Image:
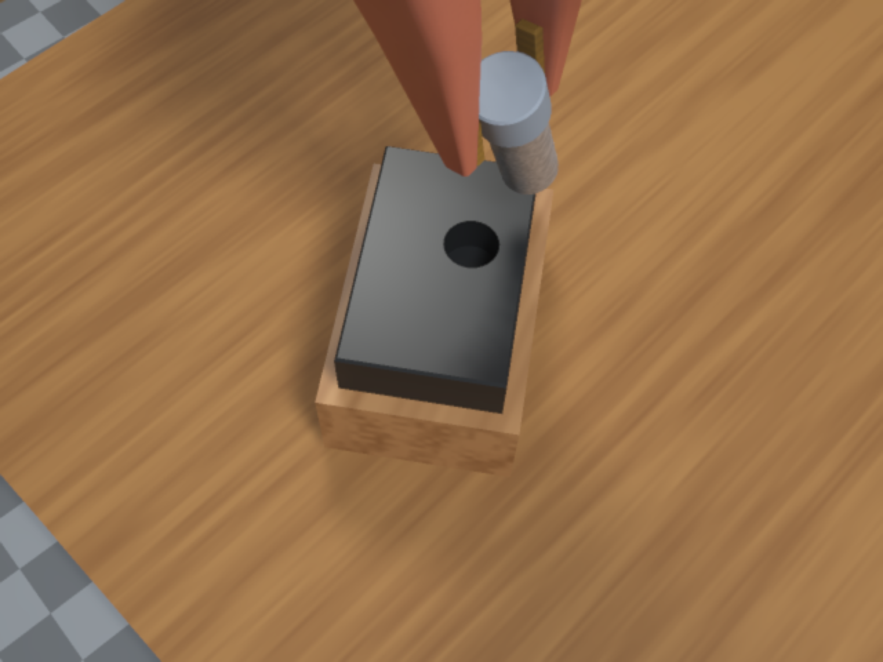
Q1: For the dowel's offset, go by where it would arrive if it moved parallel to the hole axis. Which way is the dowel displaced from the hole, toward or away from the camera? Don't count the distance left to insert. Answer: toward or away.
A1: away

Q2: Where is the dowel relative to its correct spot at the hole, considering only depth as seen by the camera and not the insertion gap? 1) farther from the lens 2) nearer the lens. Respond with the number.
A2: 1

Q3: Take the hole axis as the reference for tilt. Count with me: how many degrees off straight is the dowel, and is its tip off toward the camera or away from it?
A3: 14 degrees, away from the camera.

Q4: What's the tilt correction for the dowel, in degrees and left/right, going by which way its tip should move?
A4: 11° left

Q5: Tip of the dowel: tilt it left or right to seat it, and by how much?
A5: Left by 11°

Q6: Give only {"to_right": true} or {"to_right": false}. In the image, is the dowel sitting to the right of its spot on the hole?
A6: {"to_right": true}

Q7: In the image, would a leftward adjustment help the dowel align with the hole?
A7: Yes

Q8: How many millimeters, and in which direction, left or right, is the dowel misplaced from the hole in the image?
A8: 11.0 mm, right
